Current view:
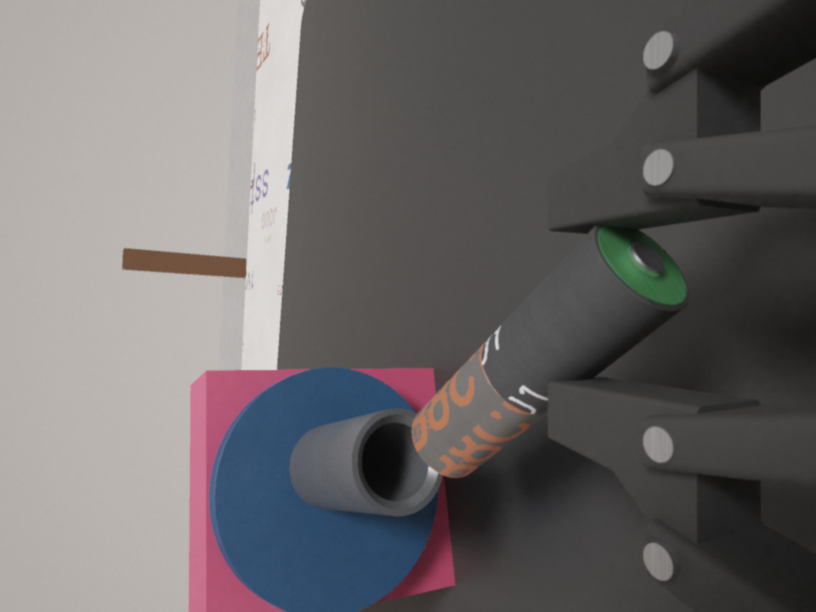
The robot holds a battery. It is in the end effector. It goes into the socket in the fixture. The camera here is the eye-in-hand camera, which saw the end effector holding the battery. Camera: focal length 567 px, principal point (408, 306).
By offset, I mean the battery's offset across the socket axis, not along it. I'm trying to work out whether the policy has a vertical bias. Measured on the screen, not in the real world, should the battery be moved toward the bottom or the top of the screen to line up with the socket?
Bottom

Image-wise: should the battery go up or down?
Down

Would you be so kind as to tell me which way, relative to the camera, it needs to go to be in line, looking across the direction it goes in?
Toward the camera

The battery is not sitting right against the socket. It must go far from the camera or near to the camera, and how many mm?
Near to the camera, by 6.3 mm.

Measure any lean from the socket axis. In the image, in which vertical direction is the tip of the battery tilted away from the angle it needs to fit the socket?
Down
